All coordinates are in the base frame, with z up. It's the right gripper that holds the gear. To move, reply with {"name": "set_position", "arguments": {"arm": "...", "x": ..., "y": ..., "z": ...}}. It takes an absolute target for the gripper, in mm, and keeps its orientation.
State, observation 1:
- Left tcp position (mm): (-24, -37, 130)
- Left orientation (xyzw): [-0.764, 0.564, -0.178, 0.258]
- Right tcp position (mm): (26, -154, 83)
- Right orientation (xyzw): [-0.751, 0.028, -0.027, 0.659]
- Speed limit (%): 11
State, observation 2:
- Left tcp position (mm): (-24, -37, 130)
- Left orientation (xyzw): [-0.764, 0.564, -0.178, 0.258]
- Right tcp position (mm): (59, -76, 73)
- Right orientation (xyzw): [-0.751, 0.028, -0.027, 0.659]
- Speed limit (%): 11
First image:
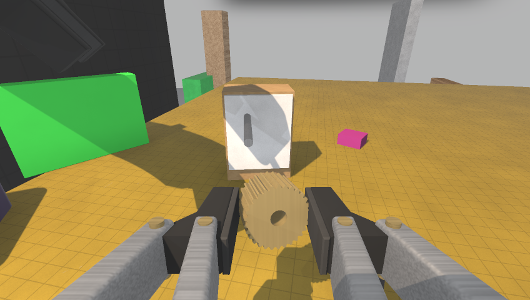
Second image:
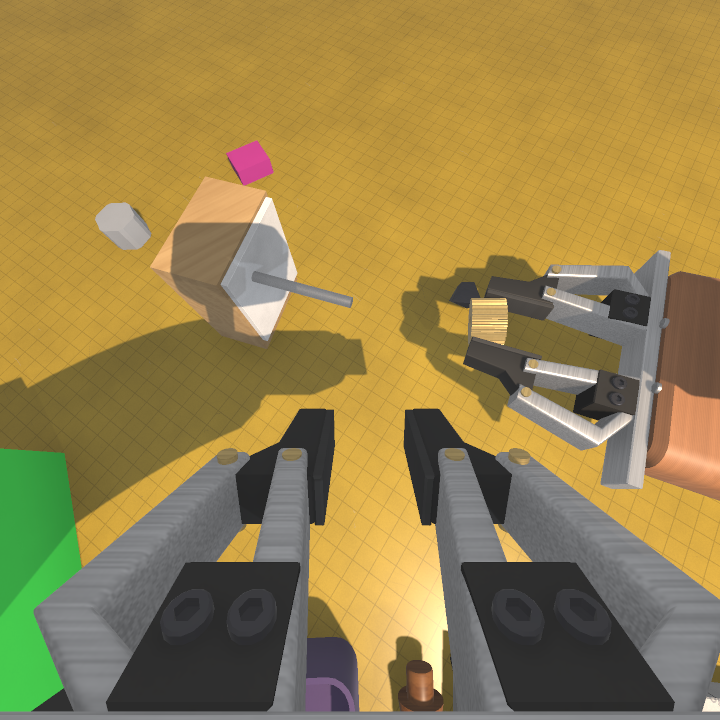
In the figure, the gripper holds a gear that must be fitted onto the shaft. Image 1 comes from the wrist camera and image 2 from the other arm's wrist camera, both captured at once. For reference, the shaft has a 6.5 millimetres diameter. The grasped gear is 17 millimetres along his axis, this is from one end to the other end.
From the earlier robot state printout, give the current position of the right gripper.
(59, -76, 73)

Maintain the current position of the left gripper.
{"name": "set_position", "arguments": {"arm": "left", "x": -24, "y": -37, "z": 130}}
